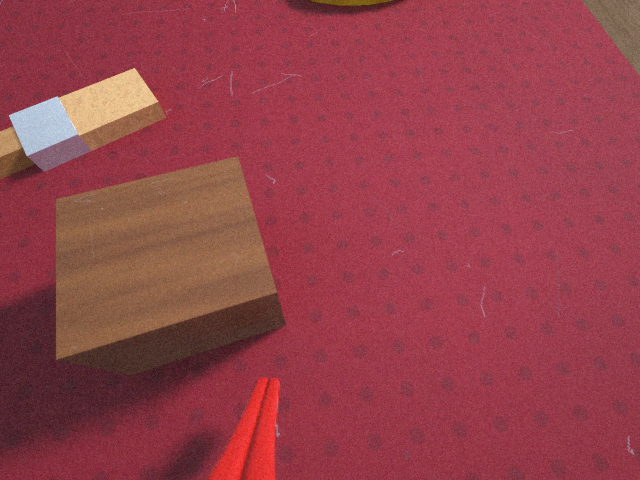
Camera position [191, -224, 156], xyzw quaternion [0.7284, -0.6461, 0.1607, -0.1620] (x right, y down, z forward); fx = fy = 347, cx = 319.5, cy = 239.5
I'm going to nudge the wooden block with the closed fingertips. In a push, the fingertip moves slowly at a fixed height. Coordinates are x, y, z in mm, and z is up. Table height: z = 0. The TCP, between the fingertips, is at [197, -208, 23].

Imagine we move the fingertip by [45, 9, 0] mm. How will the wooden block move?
It slides, and turns counterclockwise by about 25° (seen from above).

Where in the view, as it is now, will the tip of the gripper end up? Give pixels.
[266, 266]

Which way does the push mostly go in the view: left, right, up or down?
up

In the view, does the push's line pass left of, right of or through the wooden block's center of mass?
Right of it
